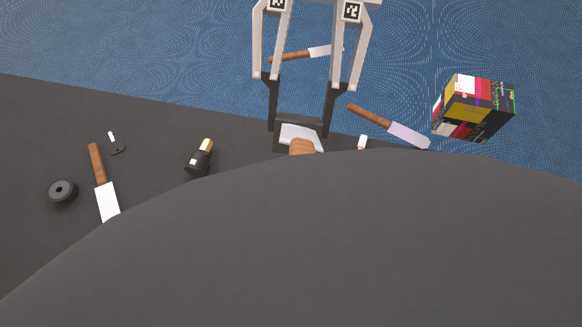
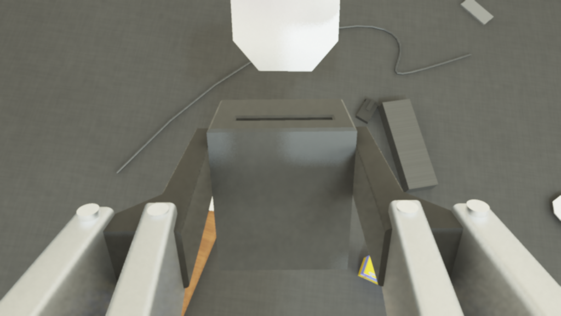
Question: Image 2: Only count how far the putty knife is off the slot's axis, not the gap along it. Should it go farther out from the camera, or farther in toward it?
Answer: Farther out from the camera, 9.0 mm.

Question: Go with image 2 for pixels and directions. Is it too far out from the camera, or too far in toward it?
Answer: Too far in toward the camera, 9.0 mm.
